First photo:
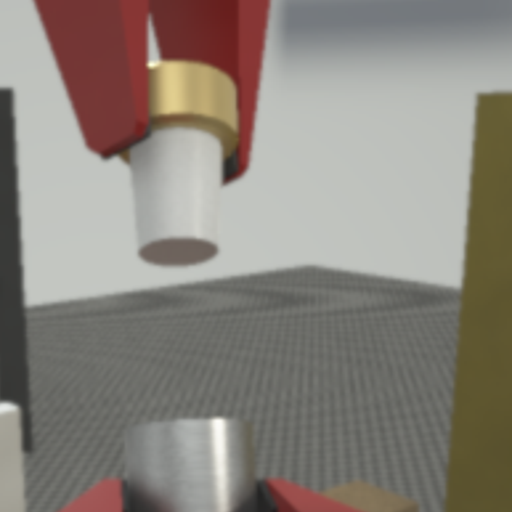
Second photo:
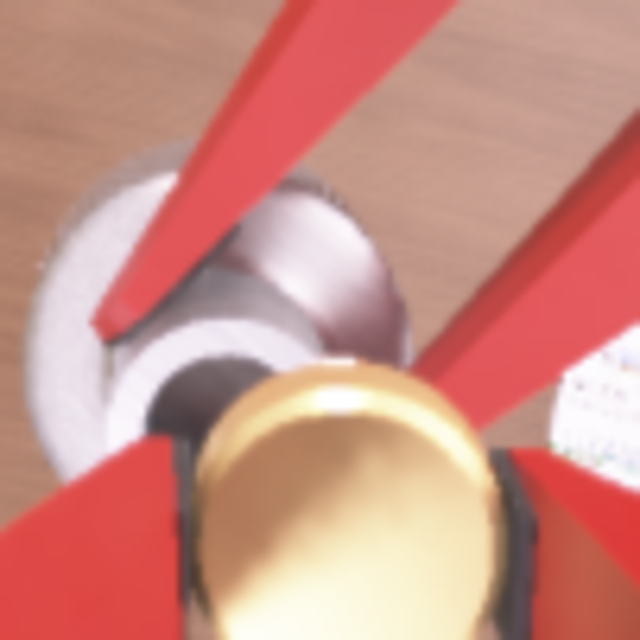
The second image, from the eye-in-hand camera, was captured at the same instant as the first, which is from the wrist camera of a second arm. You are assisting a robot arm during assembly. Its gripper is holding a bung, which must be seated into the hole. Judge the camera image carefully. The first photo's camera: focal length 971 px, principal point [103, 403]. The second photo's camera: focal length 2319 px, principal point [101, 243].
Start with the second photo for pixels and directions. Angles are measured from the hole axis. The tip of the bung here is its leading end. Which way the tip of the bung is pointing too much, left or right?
It points too much to the right.
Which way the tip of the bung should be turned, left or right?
It should be turned to the left.
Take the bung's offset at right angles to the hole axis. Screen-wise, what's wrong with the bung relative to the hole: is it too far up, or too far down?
It's too far up on the screen.
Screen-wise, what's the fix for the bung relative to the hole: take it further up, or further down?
Take it further down on the screen.
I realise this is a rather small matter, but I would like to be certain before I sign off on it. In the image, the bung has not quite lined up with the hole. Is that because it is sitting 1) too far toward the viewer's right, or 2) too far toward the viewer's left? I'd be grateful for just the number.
1
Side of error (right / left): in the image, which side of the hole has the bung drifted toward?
Right
